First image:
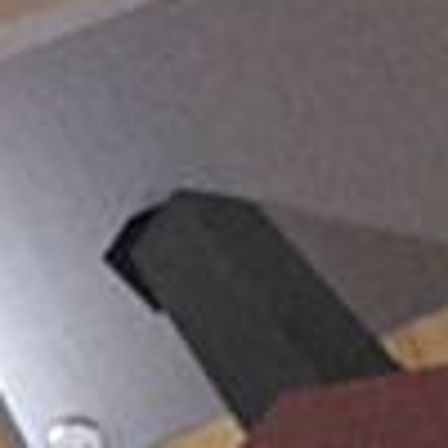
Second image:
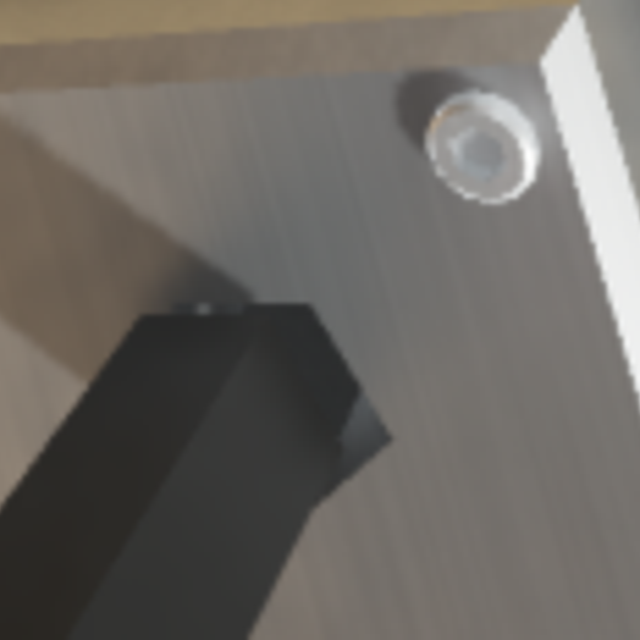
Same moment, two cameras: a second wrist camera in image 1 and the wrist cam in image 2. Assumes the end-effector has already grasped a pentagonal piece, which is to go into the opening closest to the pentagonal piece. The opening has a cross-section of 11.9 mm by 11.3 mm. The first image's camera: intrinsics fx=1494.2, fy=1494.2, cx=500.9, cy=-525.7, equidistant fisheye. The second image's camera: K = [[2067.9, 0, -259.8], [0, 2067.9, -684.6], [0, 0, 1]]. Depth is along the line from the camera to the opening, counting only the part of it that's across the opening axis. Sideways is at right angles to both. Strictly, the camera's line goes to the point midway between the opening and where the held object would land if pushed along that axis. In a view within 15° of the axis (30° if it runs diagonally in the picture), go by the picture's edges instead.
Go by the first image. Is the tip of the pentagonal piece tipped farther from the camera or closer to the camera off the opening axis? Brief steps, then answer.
Tip at x=197, y=242
20 mm back along its center line: x=283, y=356
If it were straight, that would be at x=279, y=347
The difference has a component of 10.3 px farther from the camera
At about 11.85 px/mm, that's 10.3 / 11.85 = 0.9 mm
Its tail end leans asin(0.9 / 20) = 3° that way, so its tip points closer to the camera
Final answer: Closer
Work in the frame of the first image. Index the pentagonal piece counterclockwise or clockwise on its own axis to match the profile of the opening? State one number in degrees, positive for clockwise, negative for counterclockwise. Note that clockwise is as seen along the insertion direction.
0
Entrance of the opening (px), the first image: x=175, y=249
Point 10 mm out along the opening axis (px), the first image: x=211, y=299
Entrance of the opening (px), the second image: x=269, y=398
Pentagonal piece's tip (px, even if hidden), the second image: x=231, y=401
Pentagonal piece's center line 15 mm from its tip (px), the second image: x=125, y=575
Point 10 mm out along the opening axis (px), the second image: x=206, y=520
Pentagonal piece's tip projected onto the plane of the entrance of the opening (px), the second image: x=233, y=397
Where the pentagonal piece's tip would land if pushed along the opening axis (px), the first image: x=196, y=240
